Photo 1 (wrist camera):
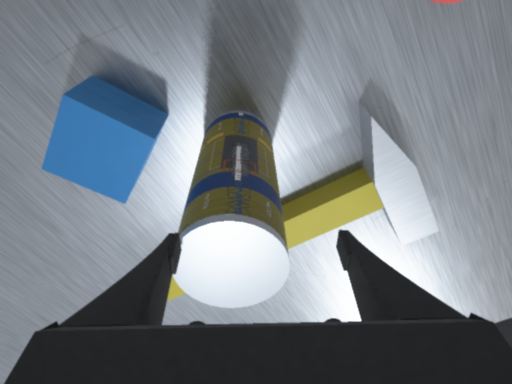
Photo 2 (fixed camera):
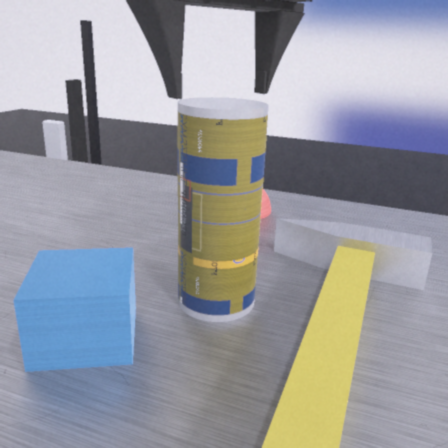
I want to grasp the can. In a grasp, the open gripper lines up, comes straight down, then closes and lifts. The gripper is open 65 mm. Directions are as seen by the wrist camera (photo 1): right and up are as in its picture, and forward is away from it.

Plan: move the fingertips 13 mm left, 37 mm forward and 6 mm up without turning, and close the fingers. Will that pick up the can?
Yes.

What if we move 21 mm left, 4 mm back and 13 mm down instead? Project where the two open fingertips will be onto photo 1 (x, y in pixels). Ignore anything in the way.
(125, 274) and (286, 271)
